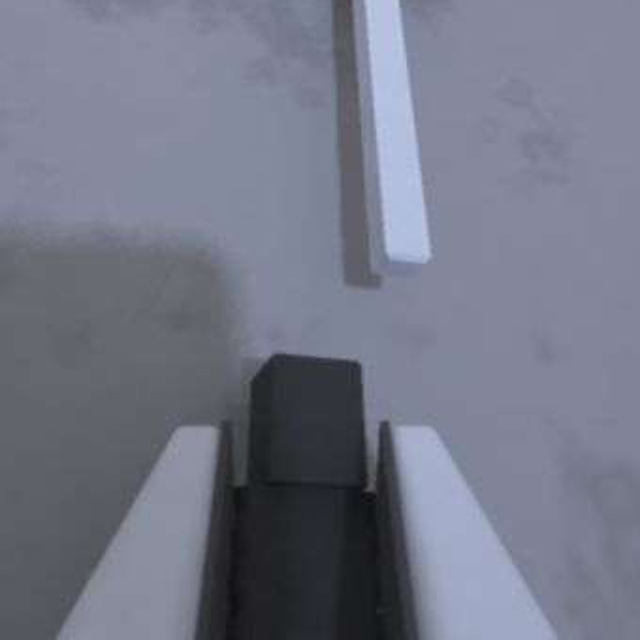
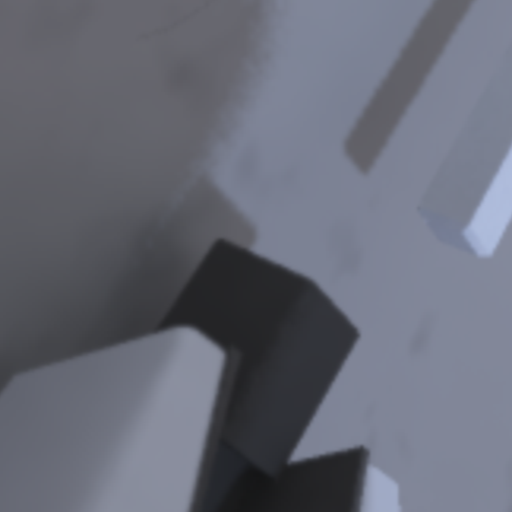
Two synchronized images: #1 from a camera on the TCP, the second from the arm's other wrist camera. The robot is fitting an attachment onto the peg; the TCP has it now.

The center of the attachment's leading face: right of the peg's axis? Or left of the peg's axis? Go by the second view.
left
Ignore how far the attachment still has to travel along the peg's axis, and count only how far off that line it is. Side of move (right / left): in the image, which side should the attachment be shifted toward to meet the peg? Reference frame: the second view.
Right
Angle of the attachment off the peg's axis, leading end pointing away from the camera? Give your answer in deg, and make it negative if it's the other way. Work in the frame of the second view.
0
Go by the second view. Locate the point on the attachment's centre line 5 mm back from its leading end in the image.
(250, 350)
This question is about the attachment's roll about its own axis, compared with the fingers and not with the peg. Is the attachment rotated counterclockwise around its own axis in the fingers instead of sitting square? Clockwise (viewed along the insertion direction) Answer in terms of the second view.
no
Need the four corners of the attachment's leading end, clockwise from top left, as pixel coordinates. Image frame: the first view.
(272, 351), (363, 360), (333, 387), (249, 379)
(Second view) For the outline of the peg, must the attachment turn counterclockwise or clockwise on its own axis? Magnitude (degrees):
counterclockwise, 3°
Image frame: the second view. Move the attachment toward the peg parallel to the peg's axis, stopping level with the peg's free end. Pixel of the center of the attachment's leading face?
(367, 160)
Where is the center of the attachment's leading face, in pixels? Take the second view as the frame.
(290, 284)
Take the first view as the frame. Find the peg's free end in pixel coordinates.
(400, 269)
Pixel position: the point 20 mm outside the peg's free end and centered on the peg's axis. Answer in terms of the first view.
(420, 474)
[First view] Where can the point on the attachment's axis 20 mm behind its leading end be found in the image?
(305, 618)
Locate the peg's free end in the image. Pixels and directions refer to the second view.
(450, 237)
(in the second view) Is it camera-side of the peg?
Yes.
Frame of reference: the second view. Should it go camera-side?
No.
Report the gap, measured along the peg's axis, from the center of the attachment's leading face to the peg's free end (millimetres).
10.5 mm
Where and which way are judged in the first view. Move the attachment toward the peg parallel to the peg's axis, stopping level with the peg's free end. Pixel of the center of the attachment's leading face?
(304, 273)
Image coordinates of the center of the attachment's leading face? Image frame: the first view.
(304, 370)
